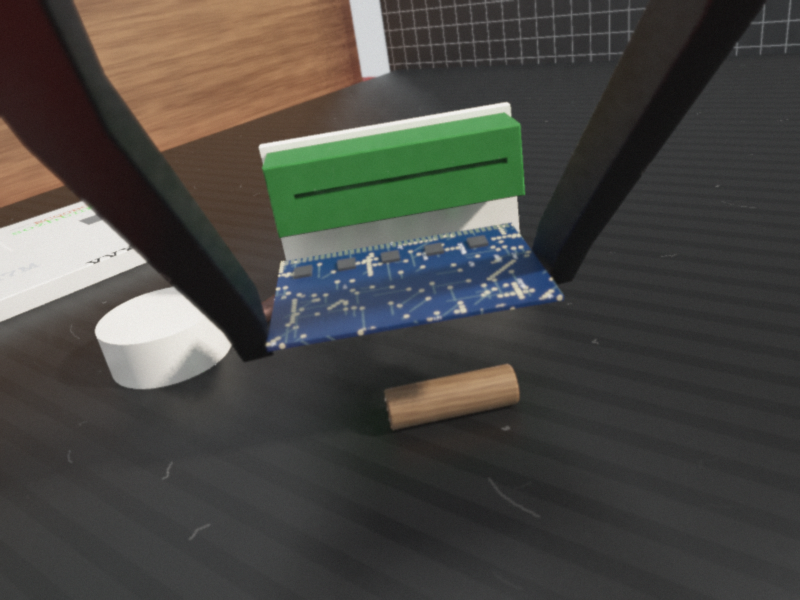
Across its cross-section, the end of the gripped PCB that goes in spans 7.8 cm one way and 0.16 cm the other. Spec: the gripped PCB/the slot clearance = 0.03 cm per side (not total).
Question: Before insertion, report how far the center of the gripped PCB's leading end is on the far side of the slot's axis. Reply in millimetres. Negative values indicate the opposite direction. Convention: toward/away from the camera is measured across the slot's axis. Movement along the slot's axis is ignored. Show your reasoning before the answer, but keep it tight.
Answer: Leading end at [396, 243], slot at [401, 178]
Gap along the axis ≈ 27.9 mm
Pushed straight in, it lands at [389, 216]
Its miss has a component of 32.5 px away from the camera
Scale that way ≈ 2.62 px/mm
Offset = 32.5 / 2.62 = 12.4 mm
So: +12.4
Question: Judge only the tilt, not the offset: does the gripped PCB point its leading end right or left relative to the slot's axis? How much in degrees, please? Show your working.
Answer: Leading end at [396, 243]
50 mm back along its center line: [412, 310]
If it were straight, that would be at [415, 310]
The difference has a component of 2.5 px left
At about 3.72 px/mm, that's 2.5 / 3.72 = 0.7 mm
Its rear end leans asin(0.7 / 50) = 1° that way, so its leading end points right
So: right, 1°
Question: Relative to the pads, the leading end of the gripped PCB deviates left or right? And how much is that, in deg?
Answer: right, 9°
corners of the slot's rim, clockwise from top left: [296, 193], [504, 157], [504, 163], [297, 199]
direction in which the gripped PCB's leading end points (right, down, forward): [-0.09, -0.43, 0.90]
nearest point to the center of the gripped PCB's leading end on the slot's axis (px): [410, 202]
